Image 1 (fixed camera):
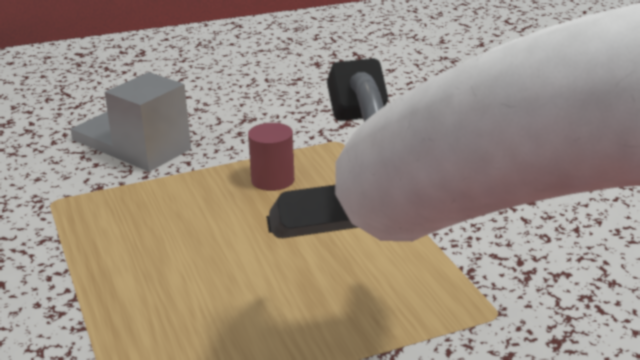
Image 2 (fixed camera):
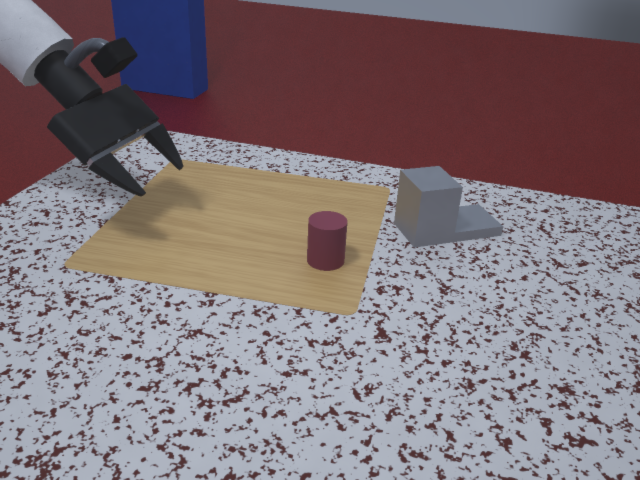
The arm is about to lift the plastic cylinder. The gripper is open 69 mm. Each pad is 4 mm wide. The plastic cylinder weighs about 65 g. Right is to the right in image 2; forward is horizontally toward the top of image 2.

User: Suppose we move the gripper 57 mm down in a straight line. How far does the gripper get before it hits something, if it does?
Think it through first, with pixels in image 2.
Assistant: Path of the gripper's tip: [163, 181] to [167, 225]
Height above the table: 66 mm to 9 mm
Nothing is in the way.
Answer: All the way
